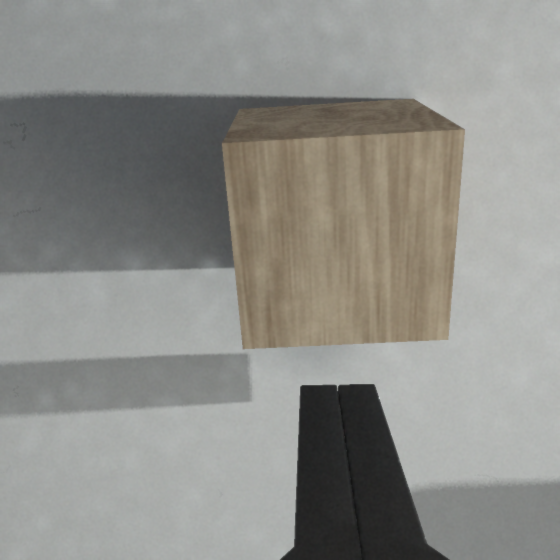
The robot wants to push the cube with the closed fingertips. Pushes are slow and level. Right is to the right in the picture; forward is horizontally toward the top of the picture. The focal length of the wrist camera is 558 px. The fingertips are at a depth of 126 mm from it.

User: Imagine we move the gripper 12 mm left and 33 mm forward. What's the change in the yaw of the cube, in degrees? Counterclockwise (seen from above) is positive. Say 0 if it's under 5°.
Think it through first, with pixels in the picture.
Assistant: The push goes from (337, 410) to (282, 276).
In the picture, it goes mostly up.
The center of mass is at (334, 214). Projected to the push's height, it's at (333, 210).
The push's line passes left of the center of mass.
Pushing up, left of the center of mass, turns it clockwise.
Answer: -9
